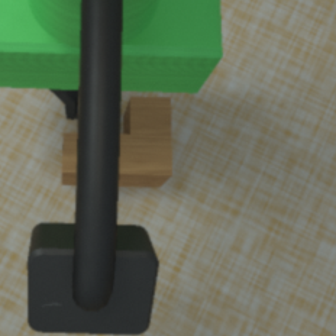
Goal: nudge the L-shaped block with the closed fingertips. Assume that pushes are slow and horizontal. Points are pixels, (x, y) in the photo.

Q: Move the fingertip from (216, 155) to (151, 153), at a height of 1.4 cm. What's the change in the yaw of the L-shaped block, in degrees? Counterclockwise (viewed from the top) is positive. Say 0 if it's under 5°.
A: 0
